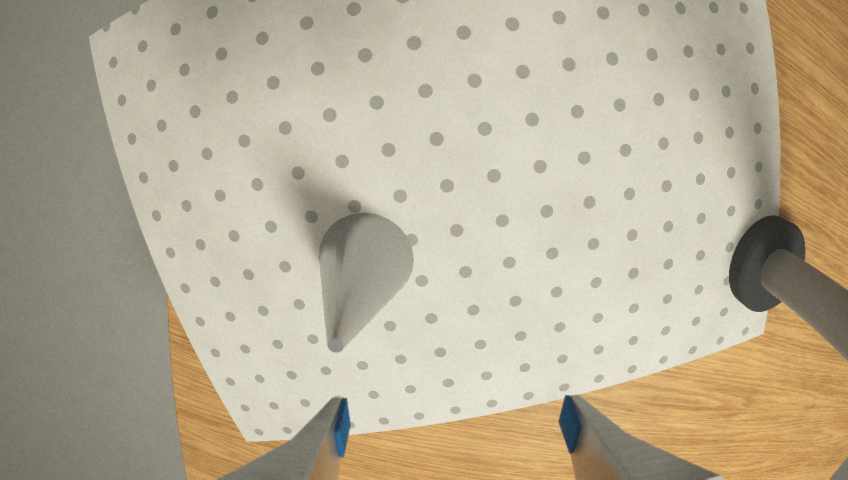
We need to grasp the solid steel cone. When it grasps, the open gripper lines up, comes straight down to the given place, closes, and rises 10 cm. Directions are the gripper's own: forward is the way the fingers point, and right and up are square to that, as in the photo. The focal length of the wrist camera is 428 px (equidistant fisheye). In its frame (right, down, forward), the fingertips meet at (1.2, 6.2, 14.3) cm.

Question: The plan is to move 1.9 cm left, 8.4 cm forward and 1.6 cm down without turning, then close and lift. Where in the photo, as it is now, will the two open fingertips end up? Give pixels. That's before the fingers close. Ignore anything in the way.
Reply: (341, 327) and (482, 328)

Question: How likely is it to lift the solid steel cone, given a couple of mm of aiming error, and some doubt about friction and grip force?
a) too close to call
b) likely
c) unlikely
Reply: c

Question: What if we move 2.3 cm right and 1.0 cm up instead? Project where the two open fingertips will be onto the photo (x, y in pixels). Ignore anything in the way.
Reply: (413, 391) and (624, 381)

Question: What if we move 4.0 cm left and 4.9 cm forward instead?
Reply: (282, 334) and (447, 339)
